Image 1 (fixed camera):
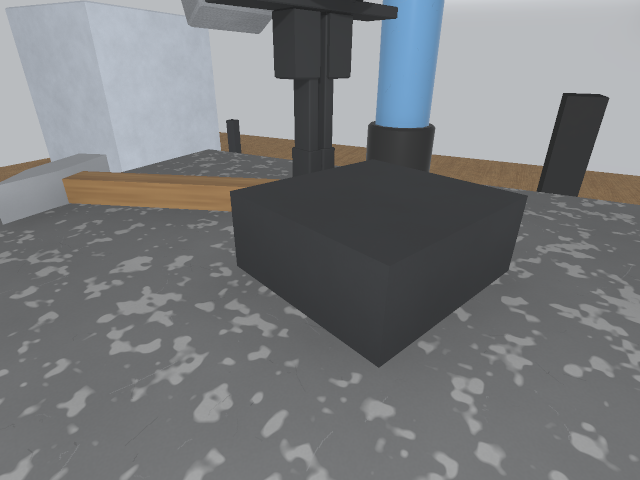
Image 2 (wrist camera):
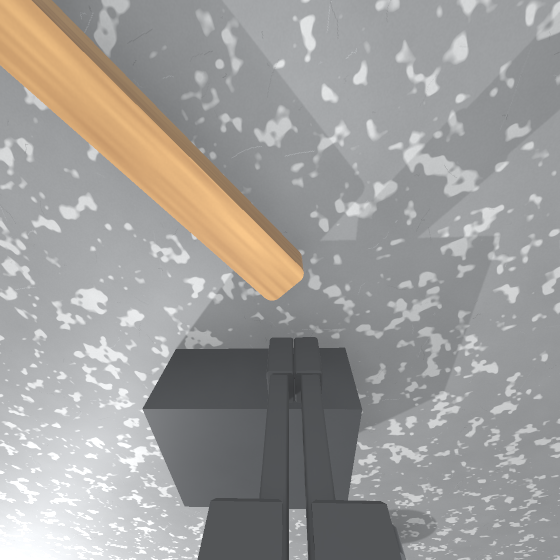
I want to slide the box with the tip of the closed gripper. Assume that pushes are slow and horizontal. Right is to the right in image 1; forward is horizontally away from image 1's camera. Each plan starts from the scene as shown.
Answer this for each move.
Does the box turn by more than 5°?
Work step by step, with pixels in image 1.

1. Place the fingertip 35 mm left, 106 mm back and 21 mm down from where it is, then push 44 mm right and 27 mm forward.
Center of mass: [374, 232]
Path: [220, 306] to [329, 272]
Looking along the push, its line passes 1 mm right of the center of mass.
That leaves almost no lever to turn it.
Answer: No

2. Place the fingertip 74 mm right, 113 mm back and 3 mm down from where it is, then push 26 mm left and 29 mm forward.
Center of mass: [374, 232]
Path: [518, 278] to [425, 242]
The line of the push goes through the center of mass.
That leaves almost no lever to turn it.
Answer: No
